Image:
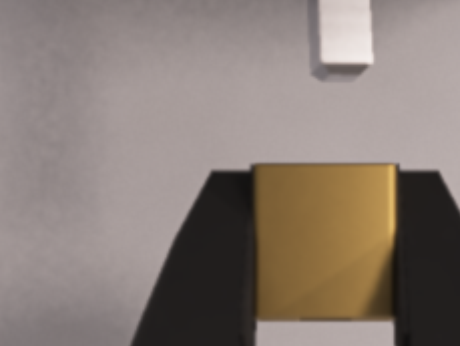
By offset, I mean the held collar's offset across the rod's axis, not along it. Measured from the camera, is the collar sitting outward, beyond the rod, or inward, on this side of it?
Outward
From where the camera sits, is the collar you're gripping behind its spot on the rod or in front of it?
Behind
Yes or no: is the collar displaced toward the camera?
No
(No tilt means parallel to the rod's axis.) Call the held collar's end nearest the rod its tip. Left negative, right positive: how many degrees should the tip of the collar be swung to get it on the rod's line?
-2°
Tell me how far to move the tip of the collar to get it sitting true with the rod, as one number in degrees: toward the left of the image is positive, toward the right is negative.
2°
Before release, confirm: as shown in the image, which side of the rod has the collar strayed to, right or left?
Left
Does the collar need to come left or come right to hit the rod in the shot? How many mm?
Right, 2.5 mm
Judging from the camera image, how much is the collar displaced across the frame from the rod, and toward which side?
2.5 mm toward the left
